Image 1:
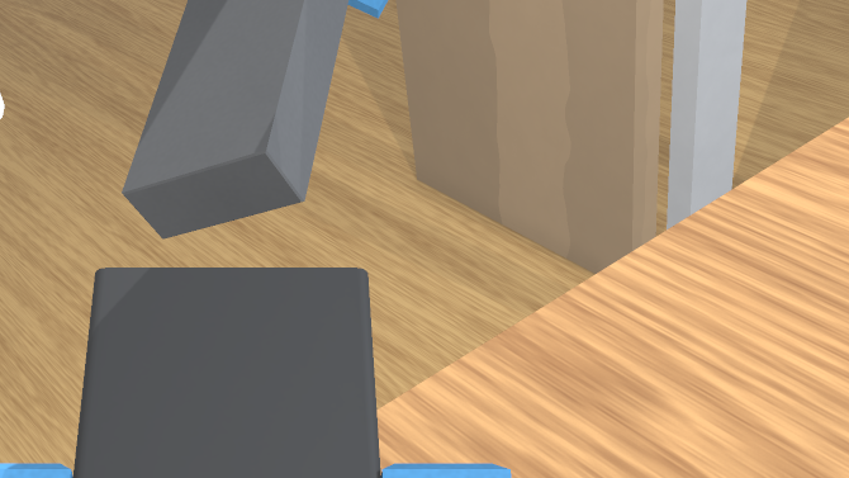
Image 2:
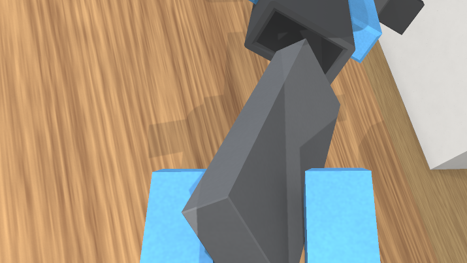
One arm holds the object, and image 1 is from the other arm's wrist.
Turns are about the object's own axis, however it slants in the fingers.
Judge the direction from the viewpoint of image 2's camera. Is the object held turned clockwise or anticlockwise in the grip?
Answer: Anticlockwise
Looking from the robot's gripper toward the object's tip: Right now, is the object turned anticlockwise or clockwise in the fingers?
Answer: Anticlockwise
